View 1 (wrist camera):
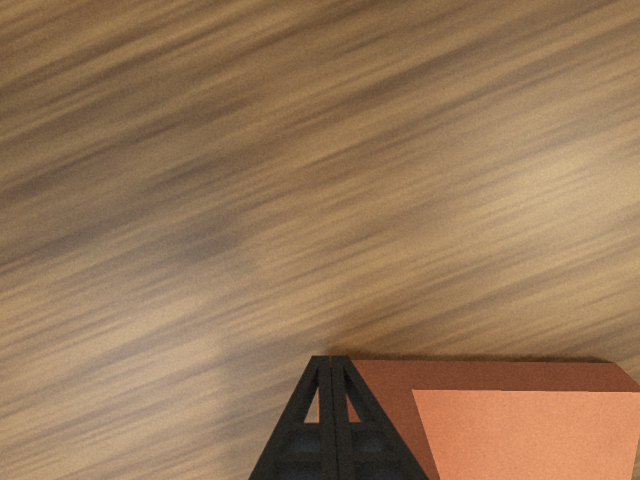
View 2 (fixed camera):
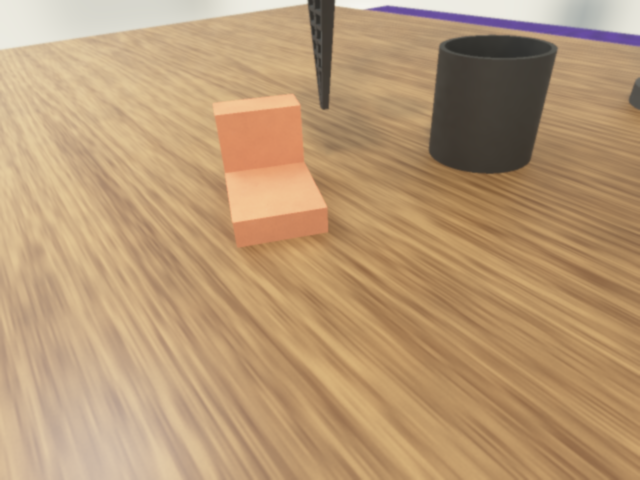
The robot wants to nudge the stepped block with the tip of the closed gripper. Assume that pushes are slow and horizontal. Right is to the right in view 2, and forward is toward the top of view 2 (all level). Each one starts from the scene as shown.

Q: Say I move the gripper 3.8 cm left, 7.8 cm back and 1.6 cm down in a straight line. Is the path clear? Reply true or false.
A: false

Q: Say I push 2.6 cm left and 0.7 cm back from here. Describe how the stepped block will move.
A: It slides, and turns counterclockwise by about 5° (seen from above).

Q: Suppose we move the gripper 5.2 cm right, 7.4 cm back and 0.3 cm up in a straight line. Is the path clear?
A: Yes.

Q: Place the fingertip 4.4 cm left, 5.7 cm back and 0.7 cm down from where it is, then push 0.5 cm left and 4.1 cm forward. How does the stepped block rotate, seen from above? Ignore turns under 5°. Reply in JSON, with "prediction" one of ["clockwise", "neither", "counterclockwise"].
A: {"prediction": "clockwise"}

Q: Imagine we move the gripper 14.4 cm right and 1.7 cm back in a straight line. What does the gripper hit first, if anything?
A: The mug

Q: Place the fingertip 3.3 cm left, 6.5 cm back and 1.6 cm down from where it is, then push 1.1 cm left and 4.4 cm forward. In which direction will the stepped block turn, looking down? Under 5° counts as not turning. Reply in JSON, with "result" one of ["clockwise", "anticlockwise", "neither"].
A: {"result": "neither"}

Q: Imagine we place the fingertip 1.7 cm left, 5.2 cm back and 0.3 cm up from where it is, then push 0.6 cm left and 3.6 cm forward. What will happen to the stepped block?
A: It slides, and turns counterclockwise by about 20° (seen from above).

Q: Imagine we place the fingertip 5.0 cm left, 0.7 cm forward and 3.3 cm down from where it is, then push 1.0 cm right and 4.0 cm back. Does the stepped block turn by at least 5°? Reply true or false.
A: false

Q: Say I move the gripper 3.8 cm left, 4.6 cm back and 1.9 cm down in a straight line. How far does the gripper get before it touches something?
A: About 2.4 cm

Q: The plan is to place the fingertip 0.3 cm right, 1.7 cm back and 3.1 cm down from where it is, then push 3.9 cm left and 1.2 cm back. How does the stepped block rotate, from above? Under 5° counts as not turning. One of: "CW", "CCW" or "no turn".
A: CCW

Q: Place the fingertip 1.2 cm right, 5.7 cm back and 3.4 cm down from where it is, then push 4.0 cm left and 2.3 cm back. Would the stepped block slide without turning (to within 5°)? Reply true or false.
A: false

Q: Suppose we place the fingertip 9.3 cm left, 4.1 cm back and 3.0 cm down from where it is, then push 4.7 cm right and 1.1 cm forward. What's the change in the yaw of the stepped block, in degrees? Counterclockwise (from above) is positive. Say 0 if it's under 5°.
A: -13
